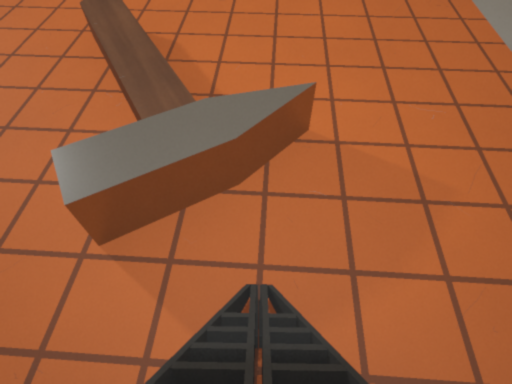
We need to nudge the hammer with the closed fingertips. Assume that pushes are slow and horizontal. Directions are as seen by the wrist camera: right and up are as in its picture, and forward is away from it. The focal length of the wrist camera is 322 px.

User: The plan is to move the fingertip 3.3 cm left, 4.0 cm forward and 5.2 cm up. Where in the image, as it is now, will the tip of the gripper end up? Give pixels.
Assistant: [180, 141]

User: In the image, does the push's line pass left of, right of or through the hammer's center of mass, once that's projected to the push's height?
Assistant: Through it

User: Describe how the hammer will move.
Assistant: It slides along with almost no turn.
